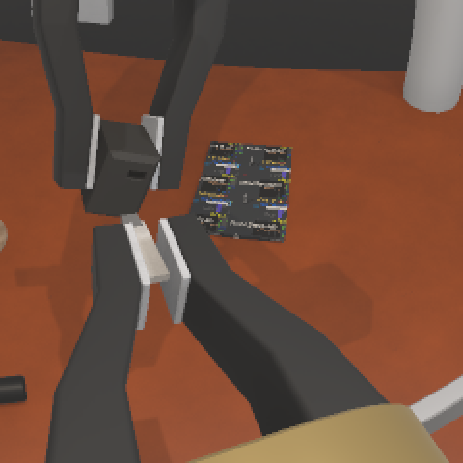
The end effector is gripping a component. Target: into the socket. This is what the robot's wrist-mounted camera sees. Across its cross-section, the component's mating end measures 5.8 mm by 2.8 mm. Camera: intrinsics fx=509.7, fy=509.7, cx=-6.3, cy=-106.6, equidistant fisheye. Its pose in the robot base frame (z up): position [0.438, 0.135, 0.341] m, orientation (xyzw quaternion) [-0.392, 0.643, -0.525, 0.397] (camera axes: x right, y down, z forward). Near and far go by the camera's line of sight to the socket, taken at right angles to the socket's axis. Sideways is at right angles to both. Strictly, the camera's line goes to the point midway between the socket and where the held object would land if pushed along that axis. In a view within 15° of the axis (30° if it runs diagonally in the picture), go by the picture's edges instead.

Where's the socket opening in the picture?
(136, 175)
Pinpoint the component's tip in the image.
(128, 217)
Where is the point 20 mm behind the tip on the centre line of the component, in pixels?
(142, 247)
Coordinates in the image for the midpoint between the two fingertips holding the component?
(143, 244)
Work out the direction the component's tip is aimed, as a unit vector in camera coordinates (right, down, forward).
[0.03, 0.09, 1.00]
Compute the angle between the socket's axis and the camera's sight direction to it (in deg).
34.5
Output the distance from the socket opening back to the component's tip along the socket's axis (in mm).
10.3
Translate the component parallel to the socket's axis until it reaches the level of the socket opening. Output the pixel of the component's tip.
(123, 201)
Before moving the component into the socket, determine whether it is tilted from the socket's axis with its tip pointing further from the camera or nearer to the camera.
further
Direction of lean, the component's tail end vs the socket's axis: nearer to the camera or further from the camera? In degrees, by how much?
4.8° nearer
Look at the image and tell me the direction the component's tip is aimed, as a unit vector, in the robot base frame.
[0.90, -0.37, -0.23]
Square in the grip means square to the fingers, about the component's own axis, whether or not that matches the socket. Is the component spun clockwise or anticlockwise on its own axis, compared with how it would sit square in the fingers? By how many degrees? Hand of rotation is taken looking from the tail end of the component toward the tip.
Unclear from this view: probably between 28.0° clockwise and 8.0° anticlockwise. I'd look again from closer, or from another side.
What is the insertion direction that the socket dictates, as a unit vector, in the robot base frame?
[0.90, -0.41, -0.13]
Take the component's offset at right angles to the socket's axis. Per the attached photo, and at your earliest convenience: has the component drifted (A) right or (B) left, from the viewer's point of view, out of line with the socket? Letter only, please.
B
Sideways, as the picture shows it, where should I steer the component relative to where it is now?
Further right
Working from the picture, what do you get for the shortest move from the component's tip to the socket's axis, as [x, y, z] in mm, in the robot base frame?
[-0.7, -4.9, 10.8]
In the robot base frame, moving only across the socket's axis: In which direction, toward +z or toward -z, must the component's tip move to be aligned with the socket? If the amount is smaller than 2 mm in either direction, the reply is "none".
+z
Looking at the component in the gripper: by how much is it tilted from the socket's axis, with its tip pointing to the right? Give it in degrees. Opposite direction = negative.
-3.5
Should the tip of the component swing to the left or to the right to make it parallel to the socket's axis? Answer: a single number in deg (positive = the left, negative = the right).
-3.5
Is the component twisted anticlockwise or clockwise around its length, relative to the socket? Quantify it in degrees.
Unclear from this view: probably between 1.0° anticlockwise and 37.0° anticlockwise. A closer look or another angle would help.
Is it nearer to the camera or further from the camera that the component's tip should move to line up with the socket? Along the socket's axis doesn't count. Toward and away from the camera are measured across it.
nearer
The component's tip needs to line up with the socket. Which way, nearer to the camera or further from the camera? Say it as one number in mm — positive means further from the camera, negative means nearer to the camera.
-9.2
